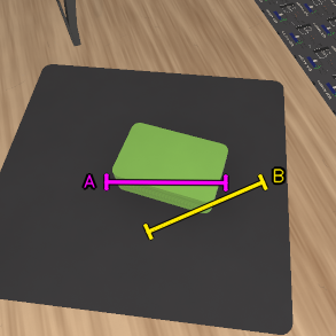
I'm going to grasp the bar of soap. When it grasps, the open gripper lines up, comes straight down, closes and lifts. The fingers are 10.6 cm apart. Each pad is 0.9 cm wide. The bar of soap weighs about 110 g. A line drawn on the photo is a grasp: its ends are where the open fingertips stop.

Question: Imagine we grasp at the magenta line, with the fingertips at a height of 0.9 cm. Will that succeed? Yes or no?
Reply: Yes
